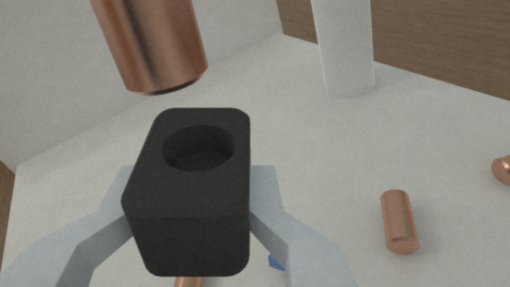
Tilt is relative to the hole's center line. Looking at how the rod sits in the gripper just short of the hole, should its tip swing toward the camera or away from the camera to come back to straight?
Its tip should swing 8° away from the camera.
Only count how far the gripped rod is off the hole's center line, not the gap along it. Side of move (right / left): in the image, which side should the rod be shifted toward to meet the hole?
Right
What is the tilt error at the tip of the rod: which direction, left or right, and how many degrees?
Right, 8°
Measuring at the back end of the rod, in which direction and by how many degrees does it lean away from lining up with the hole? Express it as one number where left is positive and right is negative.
+8°
